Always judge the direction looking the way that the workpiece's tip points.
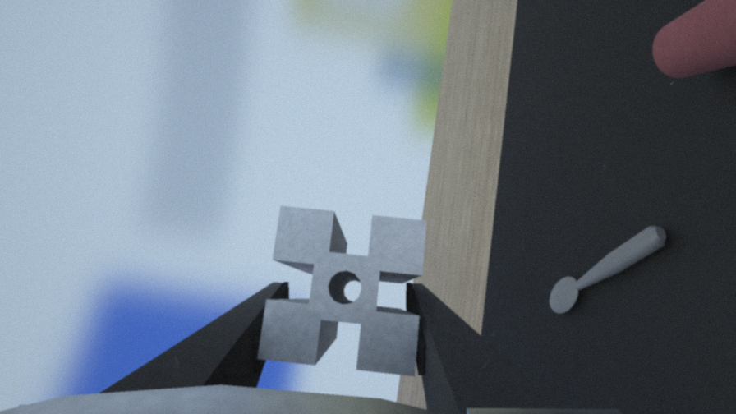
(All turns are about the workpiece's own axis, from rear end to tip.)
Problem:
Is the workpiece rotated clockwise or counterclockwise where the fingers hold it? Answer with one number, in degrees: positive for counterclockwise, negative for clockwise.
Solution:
-6
